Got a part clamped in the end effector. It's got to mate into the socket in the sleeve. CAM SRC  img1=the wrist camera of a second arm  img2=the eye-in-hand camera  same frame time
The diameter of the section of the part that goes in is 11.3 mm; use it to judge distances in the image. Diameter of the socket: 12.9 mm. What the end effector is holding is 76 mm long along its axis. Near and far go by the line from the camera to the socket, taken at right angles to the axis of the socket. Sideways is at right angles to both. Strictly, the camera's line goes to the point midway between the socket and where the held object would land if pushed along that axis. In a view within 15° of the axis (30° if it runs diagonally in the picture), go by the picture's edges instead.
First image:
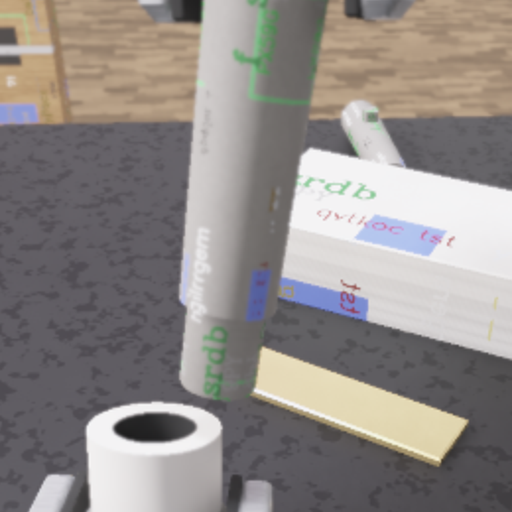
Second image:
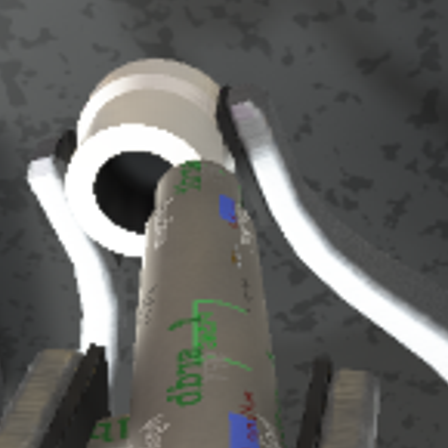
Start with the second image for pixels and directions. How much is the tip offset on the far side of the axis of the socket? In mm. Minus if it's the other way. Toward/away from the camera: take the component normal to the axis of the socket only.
-5.8
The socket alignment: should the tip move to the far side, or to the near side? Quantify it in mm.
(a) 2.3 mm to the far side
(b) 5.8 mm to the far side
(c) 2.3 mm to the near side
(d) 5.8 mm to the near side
b
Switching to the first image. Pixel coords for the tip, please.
(217, 384)
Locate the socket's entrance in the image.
(154, 427)
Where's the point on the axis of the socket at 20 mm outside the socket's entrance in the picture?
(151, 298)
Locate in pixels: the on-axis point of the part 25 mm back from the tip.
(238, 218)
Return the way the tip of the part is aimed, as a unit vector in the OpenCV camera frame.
[-0.17, 0.88, 0.45]
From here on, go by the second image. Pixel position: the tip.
(199, 196)
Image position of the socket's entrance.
(140, 192)
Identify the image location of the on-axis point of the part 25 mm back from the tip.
(202, 286)
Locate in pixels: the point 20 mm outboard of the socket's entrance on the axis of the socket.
(116, 259)
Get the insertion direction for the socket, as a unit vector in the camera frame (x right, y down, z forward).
[-0.07, -0.50, 0.86]
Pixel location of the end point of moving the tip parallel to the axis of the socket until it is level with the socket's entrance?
(205, 174)
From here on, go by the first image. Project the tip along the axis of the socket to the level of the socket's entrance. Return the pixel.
(217, 429)
